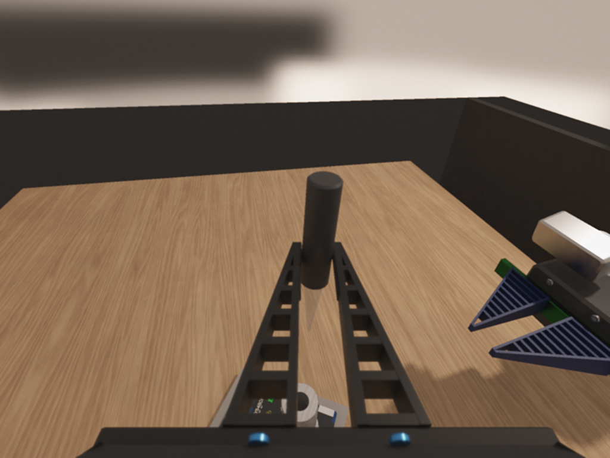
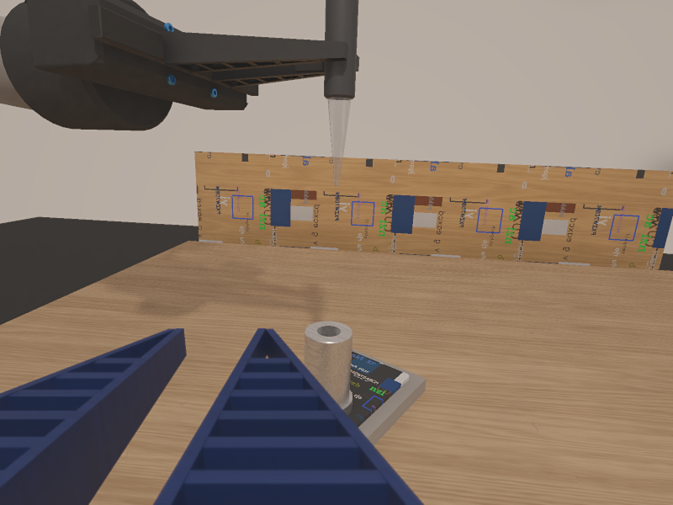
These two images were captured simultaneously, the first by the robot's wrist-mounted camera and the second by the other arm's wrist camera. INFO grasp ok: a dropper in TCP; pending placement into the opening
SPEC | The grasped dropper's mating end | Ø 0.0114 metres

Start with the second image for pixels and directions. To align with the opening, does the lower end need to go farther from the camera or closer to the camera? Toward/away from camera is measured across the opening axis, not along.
farther
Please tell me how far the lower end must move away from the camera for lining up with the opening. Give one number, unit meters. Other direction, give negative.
+0.0045
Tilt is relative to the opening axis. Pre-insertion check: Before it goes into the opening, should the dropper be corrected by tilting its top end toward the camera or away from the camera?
Its top end should be tilted 2° away from the camera.
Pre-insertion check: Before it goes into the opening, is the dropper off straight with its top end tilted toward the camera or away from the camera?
Its top end is tilted 2° toward the camera.
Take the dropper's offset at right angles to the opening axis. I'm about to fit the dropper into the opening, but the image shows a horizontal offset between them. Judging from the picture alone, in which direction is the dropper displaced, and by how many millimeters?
Right, 1.4 mm.
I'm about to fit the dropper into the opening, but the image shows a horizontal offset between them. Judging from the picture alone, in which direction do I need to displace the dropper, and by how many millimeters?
Left, 1.4 mm.
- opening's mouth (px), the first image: [299, 401]
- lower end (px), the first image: [308, 329]
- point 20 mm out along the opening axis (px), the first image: [300, 387]
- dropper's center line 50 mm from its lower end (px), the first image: [315, 268]
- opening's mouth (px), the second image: [328, 331]
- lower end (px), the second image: [336, 185]
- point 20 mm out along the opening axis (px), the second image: [330, 298]
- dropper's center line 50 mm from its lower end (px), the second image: [339, 79]
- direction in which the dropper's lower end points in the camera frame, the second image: [-0.03, 0.96, 0.28]
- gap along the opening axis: 0.0832 m
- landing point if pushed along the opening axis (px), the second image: [331, 334]
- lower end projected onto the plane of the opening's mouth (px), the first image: [305, 397]
